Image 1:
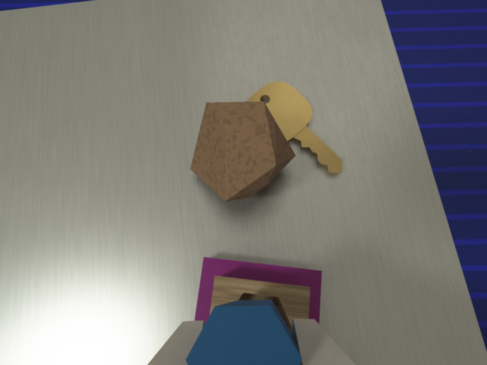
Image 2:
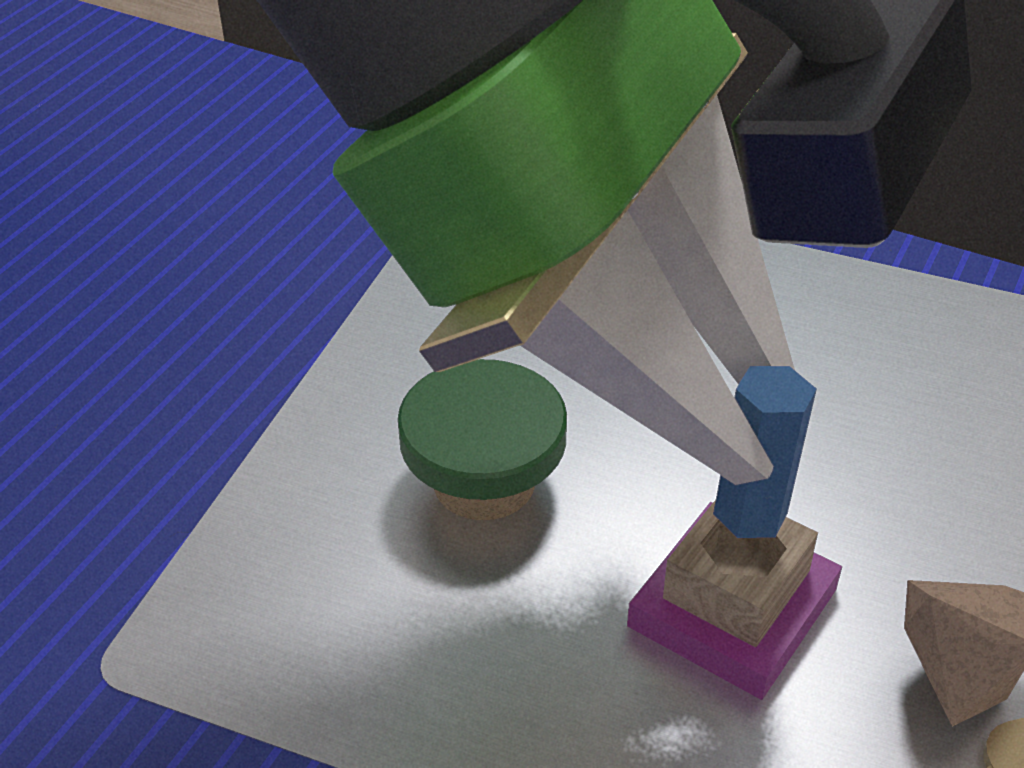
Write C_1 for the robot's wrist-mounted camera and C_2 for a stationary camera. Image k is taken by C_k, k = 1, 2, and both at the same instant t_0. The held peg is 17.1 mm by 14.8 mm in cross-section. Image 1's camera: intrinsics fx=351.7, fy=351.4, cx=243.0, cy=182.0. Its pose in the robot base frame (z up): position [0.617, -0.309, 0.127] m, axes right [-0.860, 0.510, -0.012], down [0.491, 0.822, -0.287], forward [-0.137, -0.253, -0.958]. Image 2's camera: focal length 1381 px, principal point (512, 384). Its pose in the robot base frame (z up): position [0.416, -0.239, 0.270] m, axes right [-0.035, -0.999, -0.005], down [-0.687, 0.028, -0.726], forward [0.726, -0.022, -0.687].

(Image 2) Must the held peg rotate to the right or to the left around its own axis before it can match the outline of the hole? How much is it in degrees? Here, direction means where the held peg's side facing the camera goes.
Left, 8 degrees
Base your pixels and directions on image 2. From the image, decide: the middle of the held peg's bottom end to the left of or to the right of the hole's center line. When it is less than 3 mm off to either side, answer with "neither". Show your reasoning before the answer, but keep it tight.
Leading end at (750, 513), hole at (743, 545)
Gap along the axis ≈ 10.4 mm
Pushed straight in, it lands at (745, 543)
Its miss has a component of 1.4 px to the right
Scale that way ≈ 4.4 px/mm
Offset = 1.4 / 4.4 = 0.3 mm
Answer: neither
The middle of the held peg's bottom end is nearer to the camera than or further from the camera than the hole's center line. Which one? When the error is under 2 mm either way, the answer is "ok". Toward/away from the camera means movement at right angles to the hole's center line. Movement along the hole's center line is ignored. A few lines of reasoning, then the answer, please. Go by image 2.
Leading end at (750, 513), hole at (743, 545)
Gap along the axis ≈ 10.4 mm
Pushed straight in, it lands at (745, 543)
Its miss has a component of 2.7 px further from the camera
Scale that way ≈ 3.29 px/mm
Offset = 2.7 / 3.29 = 0.8 mm
Answer: ok
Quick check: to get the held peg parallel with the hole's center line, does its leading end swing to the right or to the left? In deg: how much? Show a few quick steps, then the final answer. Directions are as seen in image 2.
Leading end at (750, 513)
30 mm back along its center line: (771, 414)
If it were straight, that would be at (766, 419)
The difference has a component of 3.6 px to the right
At about 4.8 px/mm, that's 3.6 / 4.8 = 0.8 mm
Its rear end leans asin(0.8 / 30) = 2° that way, so its leading end points to the left
Answer: Right, 2 degrees
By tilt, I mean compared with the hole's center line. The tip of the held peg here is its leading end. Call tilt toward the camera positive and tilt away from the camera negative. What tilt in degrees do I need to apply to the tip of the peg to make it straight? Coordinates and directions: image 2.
-4°
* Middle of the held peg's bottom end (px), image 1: (255, 331)
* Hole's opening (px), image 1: (257, 327)
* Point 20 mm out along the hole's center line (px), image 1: (260, 337)
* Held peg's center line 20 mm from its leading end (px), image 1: (250, 343)
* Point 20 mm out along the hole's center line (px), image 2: (753, 487)
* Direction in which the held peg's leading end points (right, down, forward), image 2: [-0.03, 0.76, 0.65]
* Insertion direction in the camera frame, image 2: [0.01, 0.73, 0.69]
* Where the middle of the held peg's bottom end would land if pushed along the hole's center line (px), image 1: (254, 327)
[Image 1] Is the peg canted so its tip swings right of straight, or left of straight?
Right
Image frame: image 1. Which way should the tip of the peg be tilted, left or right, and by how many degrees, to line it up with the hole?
Left, 4 degrees
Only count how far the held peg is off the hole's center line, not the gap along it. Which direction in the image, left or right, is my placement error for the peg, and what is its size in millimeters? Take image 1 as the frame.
Left, 0.9 mm
